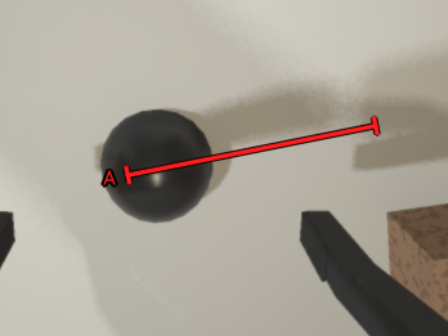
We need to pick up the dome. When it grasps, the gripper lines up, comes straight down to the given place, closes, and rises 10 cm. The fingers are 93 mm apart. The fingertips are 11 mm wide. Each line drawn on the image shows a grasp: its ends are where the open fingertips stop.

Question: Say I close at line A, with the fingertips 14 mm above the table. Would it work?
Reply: No.
